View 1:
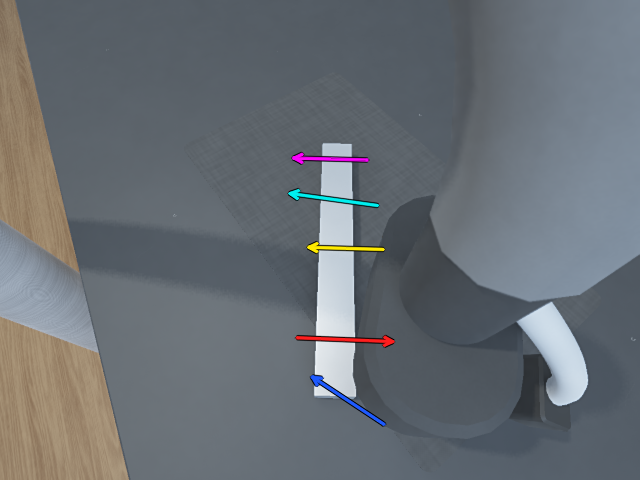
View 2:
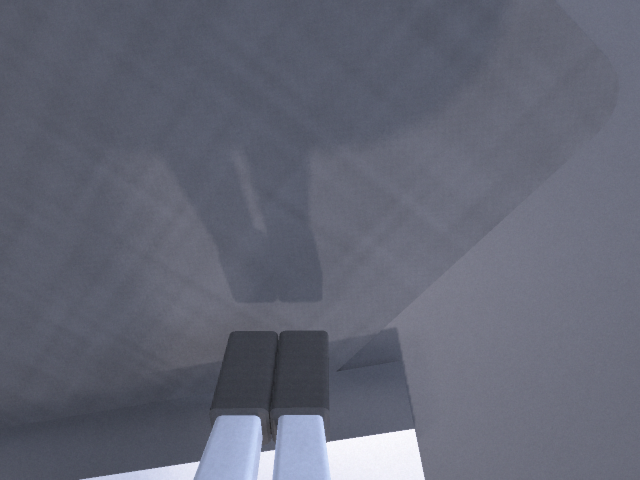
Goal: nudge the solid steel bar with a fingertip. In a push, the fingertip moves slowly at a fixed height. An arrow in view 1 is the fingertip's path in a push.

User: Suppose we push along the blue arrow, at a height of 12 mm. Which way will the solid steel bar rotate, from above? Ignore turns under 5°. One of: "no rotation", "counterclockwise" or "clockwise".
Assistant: clockwise

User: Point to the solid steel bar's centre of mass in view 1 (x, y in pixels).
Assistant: (335, 251)
